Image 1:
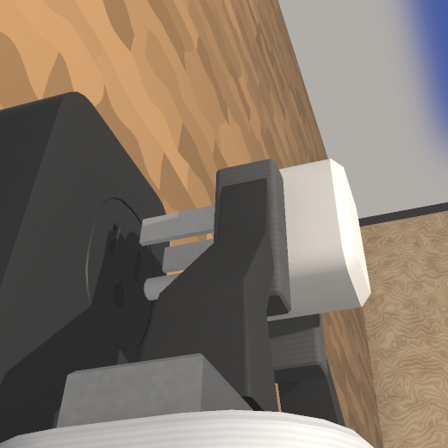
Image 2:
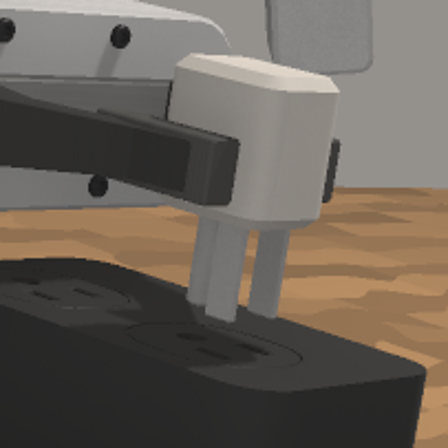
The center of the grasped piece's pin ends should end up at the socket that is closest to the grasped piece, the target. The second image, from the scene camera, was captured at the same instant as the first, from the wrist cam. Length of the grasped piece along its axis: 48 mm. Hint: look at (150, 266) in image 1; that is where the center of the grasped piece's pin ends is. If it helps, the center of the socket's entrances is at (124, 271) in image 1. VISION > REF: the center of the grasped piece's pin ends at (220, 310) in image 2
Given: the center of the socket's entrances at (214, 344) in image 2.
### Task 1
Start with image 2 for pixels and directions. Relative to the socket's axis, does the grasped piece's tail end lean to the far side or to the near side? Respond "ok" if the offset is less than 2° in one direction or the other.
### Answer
ok

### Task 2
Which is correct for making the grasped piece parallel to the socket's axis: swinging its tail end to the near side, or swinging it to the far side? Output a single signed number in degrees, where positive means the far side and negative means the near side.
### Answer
0

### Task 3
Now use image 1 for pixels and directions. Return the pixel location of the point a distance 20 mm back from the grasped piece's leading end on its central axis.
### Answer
(232, 251)

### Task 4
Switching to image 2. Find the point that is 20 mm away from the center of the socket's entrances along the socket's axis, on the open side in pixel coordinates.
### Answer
(230, 244)

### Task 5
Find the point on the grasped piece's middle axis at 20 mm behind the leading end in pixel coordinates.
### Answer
(236, 210)

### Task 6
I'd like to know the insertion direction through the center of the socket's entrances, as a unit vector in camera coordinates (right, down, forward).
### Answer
[-0.16, 0.97, 0.18]

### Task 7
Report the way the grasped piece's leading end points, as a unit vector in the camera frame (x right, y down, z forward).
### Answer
[-0.16, 0.97, 0.18]

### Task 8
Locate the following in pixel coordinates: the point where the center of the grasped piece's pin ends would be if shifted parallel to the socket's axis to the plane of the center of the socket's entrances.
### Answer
(215, 344)

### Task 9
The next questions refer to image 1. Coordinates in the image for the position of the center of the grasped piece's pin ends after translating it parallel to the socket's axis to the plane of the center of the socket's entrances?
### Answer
(123, 271)

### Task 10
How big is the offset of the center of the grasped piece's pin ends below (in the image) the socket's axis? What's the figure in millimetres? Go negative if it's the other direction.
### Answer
0
